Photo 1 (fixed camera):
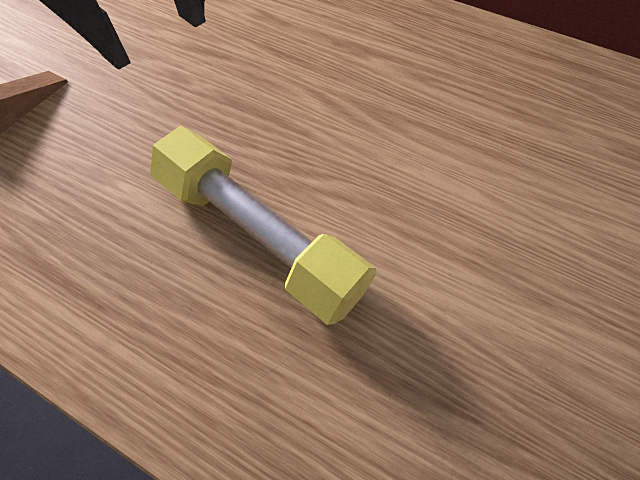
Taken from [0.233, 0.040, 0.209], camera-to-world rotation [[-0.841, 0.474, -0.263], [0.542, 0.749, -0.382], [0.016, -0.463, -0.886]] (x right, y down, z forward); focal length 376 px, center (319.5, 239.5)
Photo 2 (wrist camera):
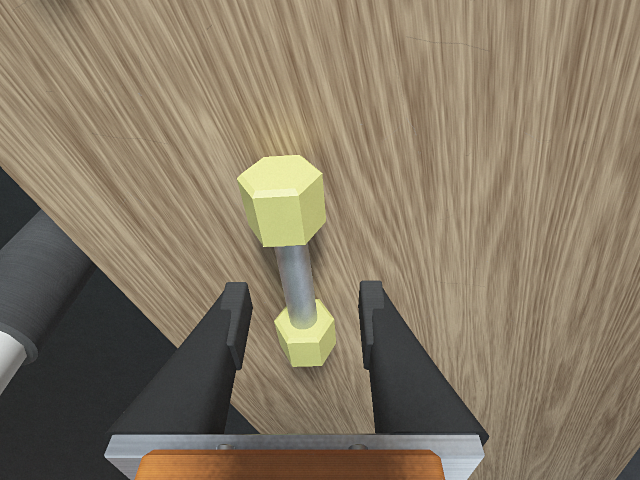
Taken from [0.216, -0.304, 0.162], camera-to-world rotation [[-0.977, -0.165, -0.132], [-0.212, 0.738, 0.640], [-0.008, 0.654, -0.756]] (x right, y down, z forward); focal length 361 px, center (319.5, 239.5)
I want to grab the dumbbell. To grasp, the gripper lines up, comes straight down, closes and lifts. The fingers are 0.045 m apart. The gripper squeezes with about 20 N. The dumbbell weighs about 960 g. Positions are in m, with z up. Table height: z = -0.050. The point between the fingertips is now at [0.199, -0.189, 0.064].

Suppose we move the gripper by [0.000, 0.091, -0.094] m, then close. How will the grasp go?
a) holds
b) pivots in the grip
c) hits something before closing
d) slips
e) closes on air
a

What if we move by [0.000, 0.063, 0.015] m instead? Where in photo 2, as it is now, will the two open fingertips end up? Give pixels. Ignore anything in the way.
[234, 400] and [325, 400]

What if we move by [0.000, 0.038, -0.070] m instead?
[262, 249] and [333, 248]

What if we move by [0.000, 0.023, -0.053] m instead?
[261, 250] and [340, 249]

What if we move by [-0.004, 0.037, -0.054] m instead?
[266, 266] and [341, 265]
